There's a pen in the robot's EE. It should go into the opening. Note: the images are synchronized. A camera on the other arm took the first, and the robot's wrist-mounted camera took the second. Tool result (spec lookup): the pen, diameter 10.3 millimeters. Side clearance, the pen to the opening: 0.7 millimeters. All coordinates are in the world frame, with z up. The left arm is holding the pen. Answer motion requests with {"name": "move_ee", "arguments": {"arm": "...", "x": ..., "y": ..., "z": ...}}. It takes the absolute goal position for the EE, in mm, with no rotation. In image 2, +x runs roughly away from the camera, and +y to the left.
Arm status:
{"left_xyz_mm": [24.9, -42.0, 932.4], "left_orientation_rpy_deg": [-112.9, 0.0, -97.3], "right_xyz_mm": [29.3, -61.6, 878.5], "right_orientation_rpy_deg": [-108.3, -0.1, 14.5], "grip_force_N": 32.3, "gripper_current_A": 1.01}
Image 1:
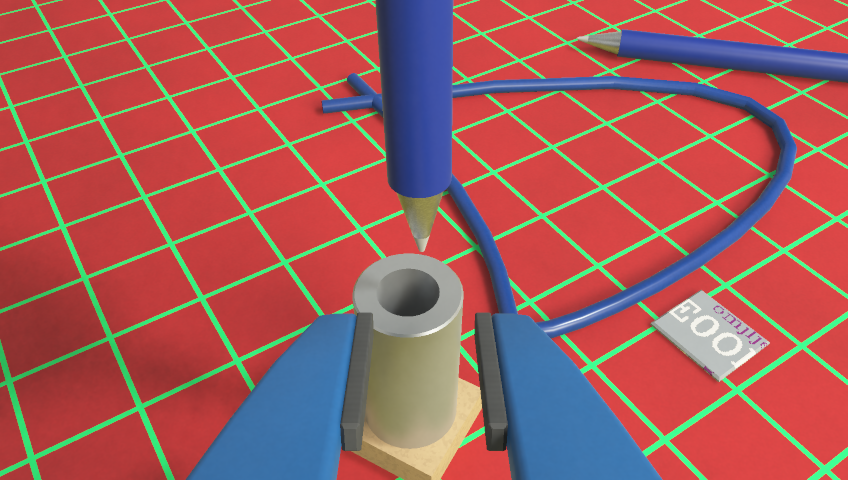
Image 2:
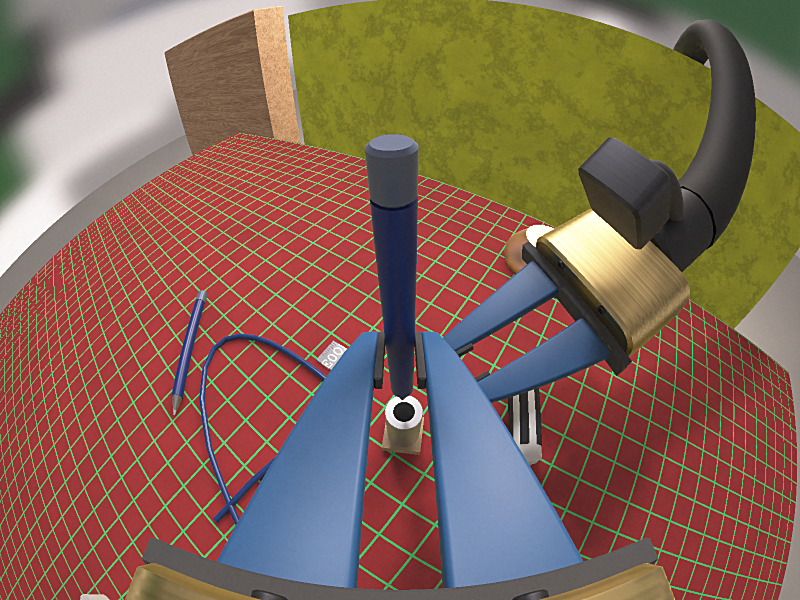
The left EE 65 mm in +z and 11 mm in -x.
{"name": "move_ee", "arguments": {"arm": "left", "x": 13.9, "y": -42.0, "z": 997.4}}
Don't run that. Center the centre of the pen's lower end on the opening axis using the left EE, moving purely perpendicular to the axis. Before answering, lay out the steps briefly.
Now at [24.9, -42.0, 932.4]
Move by [-2.5, -0.5, 0.0]
x: 24.9 - 2.5 = 22.4
y: -42.0 - 0.5 = -42.5
z: 932.4 + 0.0 = 932.4
=> {"name": "move_ee", "arguments": {"arm": "left", "x": 22.4, "y": -42.5, "z": 932.4}}
